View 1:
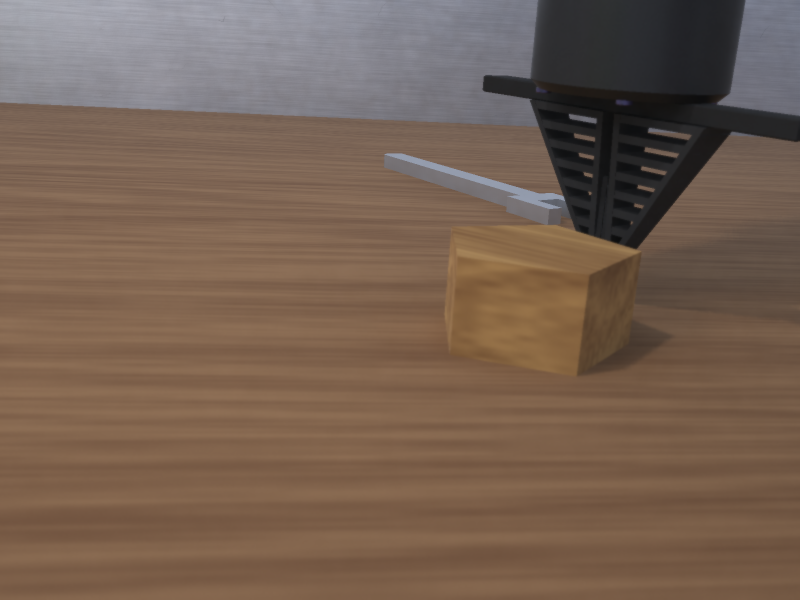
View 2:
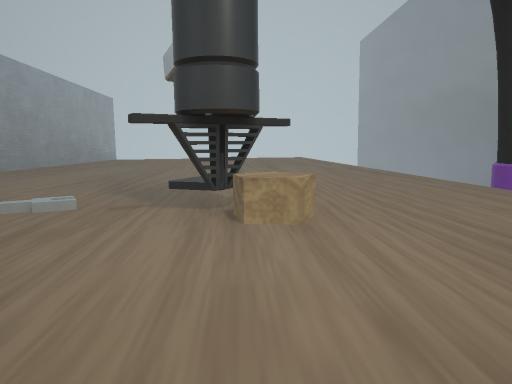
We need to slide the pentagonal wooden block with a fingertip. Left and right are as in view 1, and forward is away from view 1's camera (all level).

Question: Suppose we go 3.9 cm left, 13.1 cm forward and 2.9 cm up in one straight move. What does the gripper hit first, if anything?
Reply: Nothing
